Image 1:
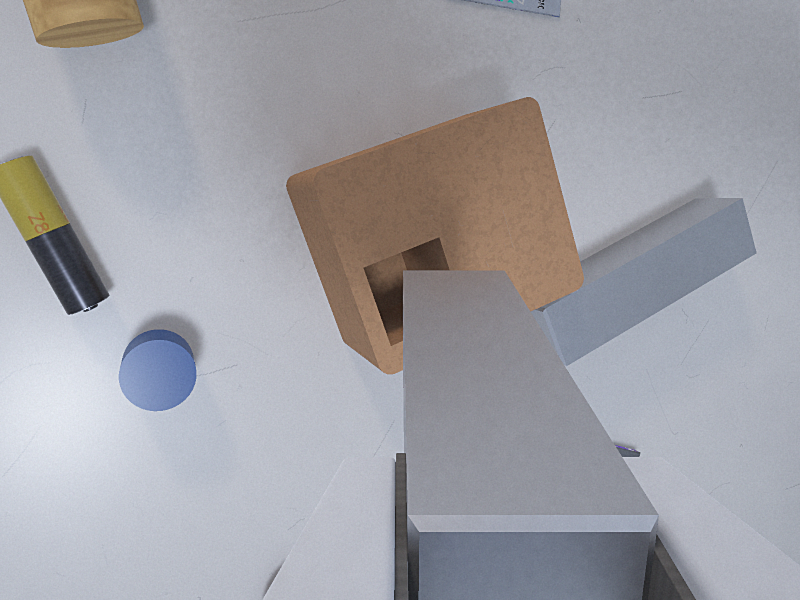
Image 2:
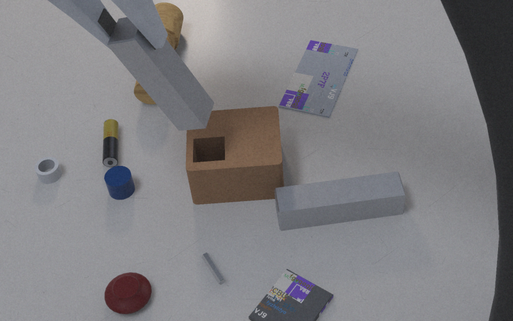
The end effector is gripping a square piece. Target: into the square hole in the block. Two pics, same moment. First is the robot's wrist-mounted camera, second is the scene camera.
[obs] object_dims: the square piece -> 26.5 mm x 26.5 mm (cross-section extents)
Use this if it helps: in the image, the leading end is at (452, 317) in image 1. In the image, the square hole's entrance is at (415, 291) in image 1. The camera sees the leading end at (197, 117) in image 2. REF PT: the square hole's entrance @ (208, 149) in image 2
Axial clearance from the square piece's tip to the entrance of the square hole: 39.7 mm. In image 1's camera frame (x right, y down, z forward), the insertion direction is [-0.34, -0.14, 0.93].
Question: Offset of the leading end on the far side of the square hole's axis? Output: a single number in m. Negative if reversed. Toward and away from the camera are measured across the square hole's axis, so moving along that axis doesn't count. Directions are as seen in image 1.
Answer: -0.004
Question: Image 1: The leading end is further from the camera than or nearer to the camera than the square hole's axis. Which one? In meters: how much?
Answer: 0.004 m nearer
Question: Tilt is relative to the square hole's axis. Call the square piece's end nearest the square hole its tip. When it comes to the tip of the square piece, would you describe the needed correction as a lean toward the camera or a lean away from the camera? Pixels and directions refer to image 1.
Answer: Toward
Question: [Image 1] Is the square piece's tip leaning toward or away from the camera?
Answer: It's leaning away from the camera.
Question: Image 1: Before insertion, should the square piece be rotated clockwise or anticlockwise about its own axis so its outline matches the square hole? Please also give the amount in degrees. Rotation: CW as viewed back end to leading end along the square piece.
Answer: 18° anticlockwise
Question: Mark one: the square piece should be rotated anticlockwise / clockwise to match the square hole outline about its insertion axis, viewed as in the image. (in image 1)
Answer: anticlockwise
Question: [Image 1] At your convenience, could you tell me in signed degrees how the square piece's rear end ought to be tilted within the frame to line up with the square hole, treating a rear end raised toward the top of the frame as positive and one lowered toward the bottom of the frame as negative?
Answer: +15°
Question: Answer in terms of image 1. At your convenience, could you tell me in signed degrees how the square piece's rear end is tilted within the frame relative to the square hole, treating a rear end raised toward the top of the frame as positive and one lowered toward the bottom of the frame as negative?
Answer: -15°
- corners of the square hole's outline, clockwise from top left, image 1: (363, 267), (439, 237), (463, 313), (390, 346)
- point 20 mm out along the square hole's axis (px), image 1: (439, 300)
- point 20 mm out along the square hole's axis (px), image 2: (206, 133)
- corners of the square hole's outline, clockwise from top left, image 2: (193, 138), (224, 136), (225, 160), (192, 162)
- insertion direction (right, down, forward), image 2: [0.07, 0.66, 0.75]
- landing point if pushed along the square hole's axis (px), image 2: (203, 149)
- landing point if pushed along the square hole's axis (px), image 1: (401, 297)
